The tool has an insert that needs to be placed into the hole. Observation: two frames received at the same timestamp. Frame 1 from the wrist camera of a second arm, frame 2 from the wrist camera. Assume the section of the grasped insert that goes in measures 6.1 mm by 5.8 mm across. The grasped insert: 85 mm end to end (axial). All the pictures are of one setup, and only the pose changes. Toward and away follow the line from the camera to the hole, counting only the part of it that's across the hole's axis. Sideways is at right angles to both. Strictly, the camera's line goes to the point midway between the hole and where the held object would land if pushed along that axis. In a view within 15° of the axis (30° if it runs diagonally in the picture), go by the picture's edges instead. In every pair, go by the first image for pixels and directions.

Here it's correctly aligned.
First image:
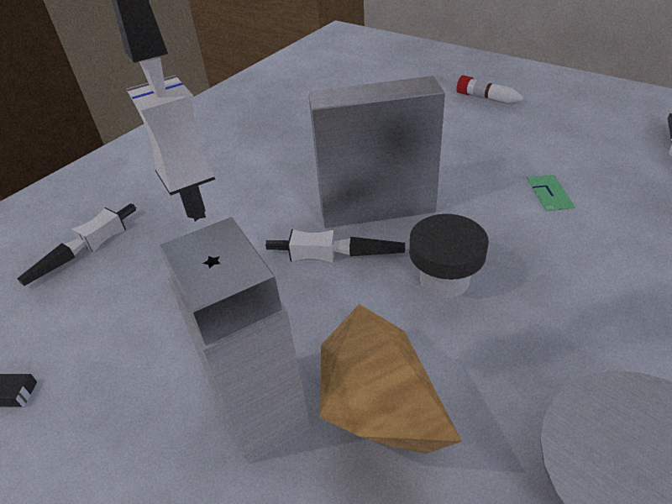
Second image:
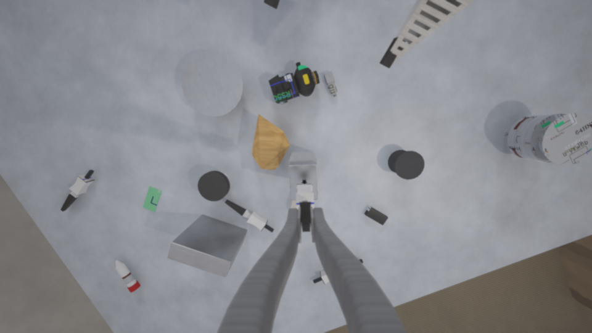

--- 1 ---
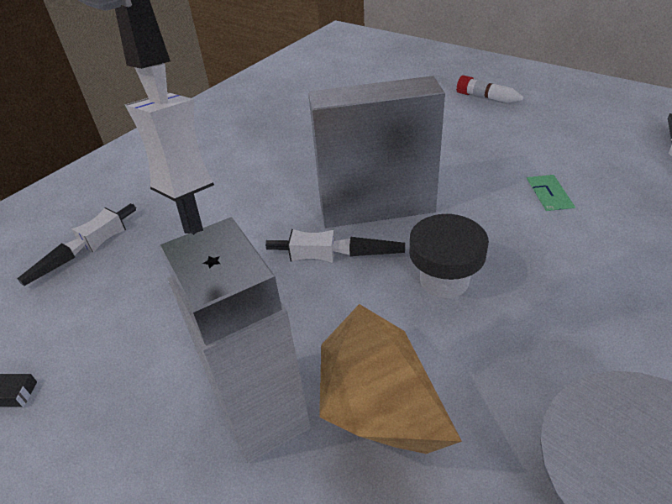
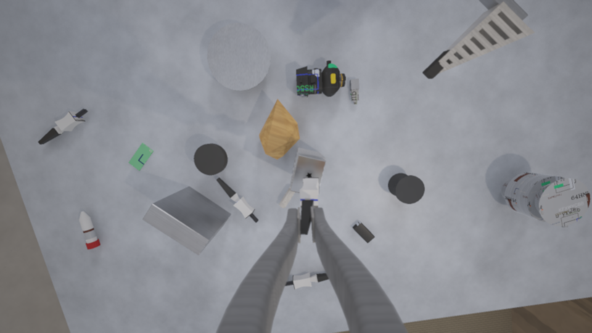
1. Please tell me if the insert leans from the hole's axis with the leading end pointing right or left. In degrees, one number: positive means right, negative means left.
-2

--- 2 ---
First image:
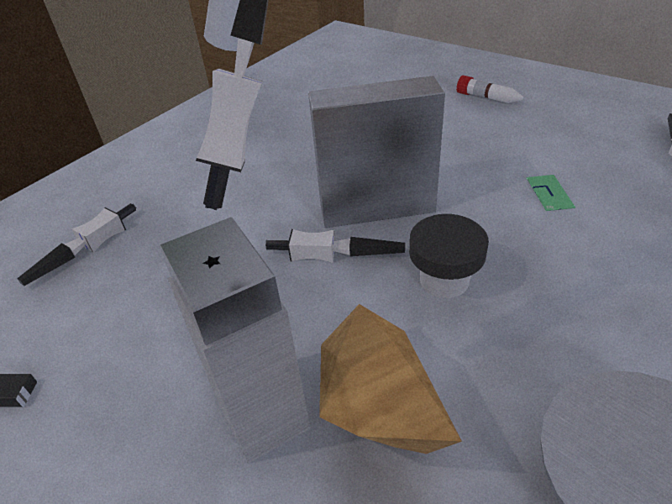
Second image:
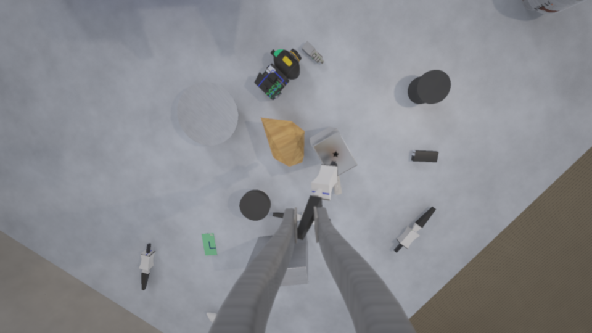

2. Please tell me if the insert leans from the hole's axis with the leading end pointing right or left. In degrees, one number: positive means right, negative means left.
-26

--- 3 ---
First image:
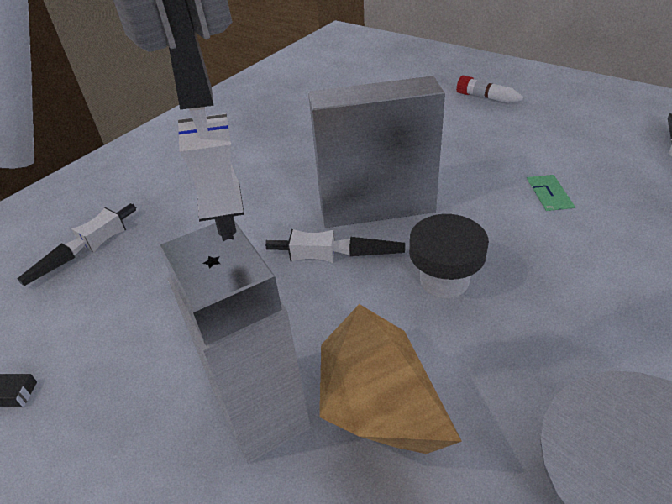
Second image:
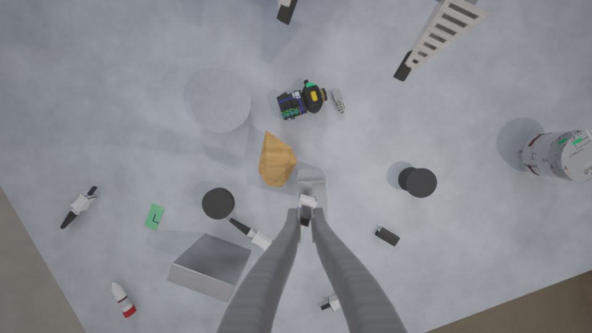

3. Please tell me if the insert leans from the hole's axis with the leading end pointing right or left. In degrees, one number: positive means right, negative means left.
-1
